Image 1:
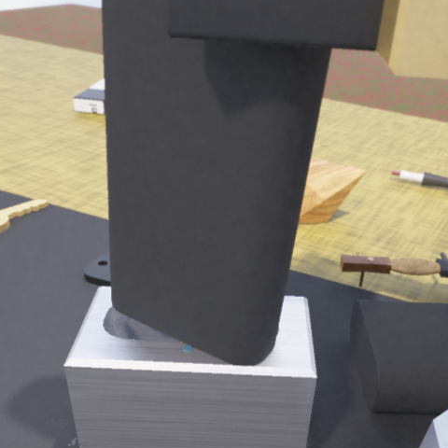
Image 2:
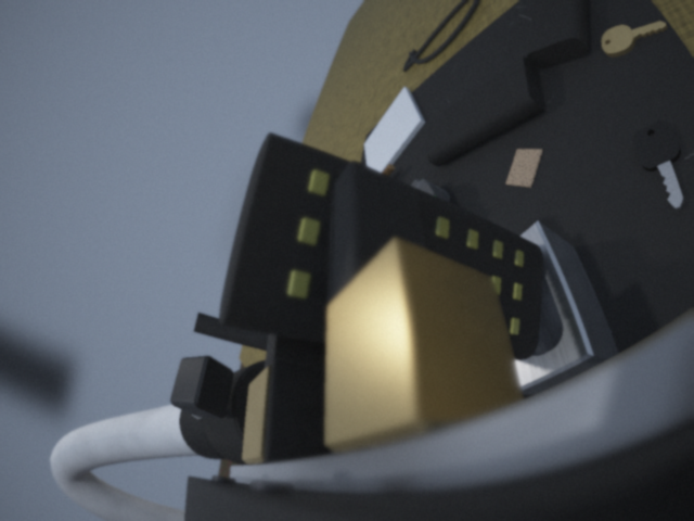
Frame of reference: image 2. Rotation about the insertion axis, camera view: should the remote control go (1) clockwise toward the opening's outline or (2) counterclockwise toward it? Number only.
2
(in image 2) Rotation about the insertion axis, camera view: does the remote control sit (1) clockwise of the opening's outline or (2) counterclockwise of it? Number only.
1
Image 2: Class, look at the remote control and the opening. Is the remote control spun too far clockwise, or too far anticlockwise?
clockwise
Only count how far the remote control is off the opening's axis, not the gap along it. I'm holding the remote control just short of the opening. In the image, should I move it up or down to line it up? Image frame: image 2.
up
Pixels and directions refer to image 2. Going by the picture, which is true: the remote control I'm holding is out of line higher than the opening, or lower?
lower
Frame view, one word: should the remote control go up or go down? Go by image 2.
up
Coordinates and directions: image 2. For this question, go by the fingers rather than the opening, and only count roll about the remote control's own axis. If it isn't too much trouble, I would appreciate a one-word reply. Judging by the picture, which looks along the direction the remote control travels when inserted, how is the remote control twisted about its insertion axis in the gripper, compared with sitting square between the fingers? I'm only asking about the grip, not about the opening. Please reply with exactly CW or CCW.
CW
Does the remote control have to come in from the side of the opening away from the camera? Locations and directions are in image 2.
Yes
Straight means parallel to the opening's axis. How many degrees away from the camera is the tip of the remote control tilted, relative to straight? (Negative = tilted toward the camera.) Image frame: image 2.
2°
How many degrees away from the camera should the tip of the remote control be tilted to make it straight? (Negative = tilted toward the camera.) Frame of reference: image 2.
-2°
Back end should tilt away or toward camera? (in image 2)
away
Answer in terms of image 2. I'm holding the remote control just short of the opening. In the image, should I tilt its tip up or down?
Down
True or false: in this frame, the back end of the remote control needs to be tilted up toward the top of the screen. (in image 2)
True
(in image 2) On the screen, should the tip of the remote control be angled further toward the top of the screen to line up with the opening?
No
